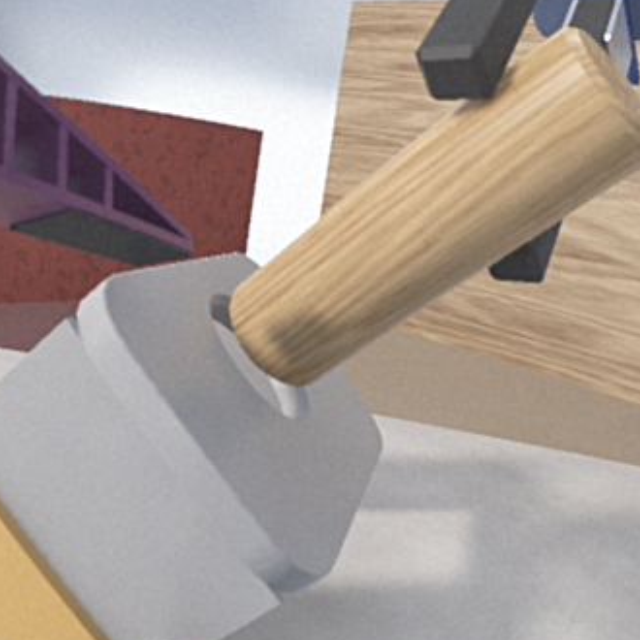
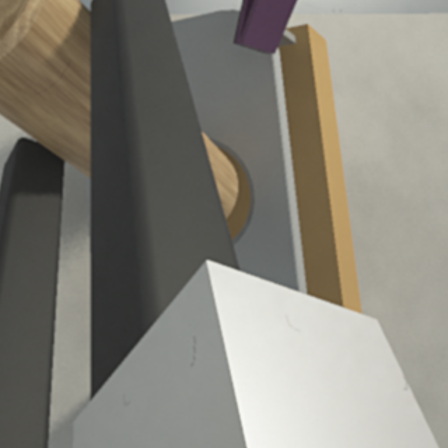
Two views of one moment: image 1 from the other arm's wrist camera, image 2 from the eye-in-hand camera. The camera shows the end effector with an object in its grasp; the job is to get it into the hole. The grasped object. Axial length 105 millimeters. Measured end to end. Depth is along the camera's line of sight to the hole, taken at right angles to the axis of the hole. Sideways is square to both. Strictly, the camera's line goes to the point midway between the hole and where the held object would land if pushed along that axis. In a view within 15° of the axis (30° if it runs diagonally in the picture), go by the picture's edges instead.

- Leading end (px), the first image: (274,335)
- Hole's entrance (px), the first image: (261,355)
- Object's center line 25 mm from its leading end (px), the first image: (341,285)
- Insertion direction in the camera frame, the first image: [-0.79, 0.53, 0.31]
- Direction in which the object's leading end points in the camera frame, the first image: [-0.67, 0.38, 0.64]
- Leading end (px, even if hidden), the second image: (195,194)
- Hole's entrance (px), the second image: (197,195)
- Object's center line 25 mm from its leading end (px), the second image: (160,163)
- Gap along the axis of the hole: 6.2 mm
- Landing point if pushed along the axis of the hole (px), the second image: (203,193)
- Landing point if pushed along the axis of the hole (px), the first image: (256,349)

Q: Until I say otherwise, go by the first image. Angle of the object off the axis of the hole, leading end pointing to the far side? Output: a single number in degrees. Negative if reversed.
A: +22

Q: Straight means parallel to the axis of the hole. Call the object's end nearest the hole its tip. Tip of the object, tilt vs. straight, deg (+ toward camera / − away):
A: -22°

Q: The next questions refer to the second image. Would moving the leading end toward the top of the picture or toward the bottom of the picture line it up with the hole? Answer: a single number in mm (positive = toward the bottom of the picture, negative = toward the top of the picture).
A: +0.6
